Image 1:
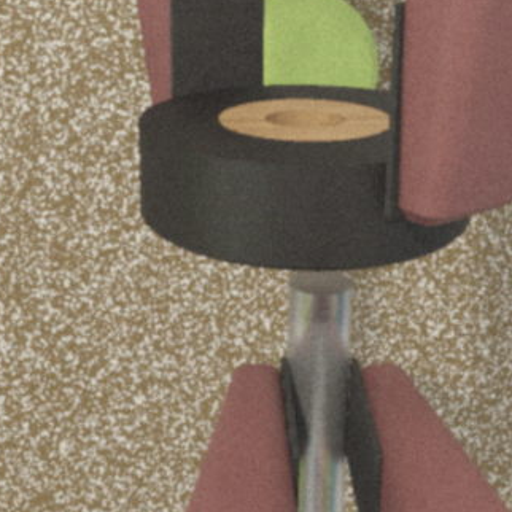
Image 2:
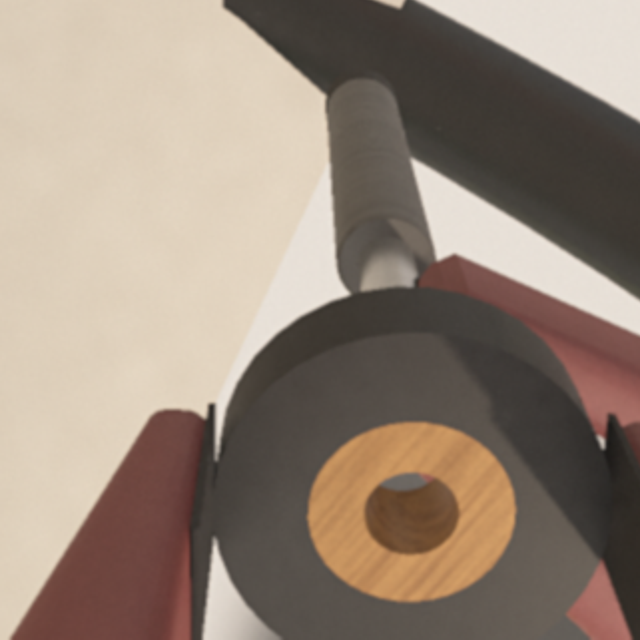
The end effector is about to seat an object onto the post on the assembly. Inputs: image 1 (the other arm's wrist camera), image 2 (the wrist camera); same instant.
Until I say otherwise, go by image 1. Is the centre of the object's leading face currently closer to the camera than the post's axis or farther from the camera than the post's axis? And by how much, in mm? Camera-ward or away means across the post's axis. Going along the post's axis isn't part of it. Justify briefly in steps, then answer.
Image 1: leading end at (302, 211), post at (320, 282)
Image 2: leading end at (402, 452), post at (407, 391)
Let g be the gap along the axis, d the offset away from image 1's camera, and s the offset to the right in image 1
s ≈ -2.6 mm
In image 1 it looks 9.2 mm out along the axis: 0.92 g + 0.39 d = 9.2
In image 2 it looks 6.8 mm out along the axis: 0.48 g - 0.69 d - 0.55 s = 6.8
Solving: g = 10.3 mm, d = -0.6 mm
Final answer: Closer, 0.6 mm
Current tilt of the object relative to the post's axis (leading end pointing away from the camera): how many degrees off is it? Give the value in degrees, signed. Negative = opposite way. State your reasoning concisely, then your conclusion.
Leading end at (302, 211)
10 mm back along its center line: (304, 138)
If it were straight, that would be at (304, 138)
The difference has a component of 0.0 px farther from the camera
At about 1.97 px/mm, that's 0.0 / 1.97 = 0.0 mm
Its back end leans asin(0.0 / 10) = 0° that way
Final answer: 0
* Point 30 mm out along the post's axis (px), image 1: (327, 64)
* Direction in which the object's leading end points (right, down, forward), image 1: [0.00, 0.96, 0.29]
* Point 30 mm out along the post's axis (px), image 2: (430, 533)
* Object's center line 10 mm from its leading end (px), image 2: (409, 500)
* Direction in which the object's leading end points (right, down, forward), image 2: [0.02, -0.31, 0.95]
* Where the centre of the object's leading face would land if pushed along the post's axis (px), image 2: (396, 408)
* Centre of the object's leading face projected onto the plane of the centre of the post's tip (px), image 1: (301, 283)
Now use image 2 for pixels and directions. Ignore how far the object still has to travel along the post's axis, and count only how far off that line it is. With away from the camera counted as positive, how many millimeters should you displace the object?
-2.2 mm
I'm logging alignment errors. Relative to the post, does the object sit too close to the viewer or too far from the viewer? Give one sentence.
It sits too far from the viewer.
